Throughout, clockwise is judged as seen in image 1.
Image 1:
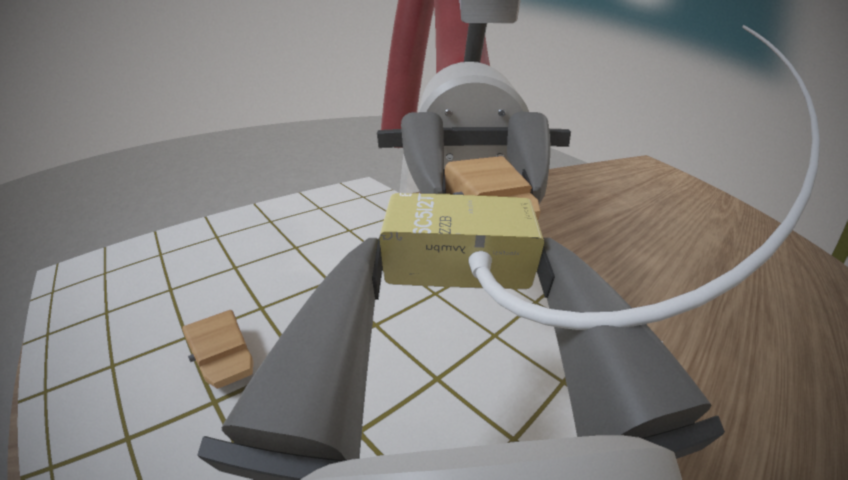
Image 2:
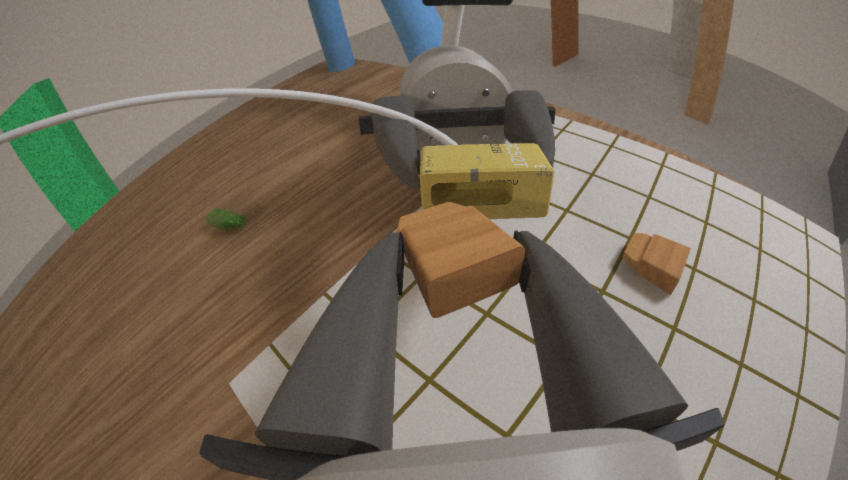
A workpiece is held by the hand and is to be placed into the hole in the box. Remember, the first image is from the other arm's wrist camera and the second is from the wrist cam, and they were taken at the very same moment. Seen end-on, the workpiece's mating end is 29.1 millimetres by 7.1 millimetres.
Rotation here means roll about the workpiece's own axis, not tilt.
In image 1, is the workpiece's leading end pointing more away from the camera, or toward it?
toward
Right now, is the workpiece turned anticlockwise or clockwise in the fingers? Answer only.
clockwise
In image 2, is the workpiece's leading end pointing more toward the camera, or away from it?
away
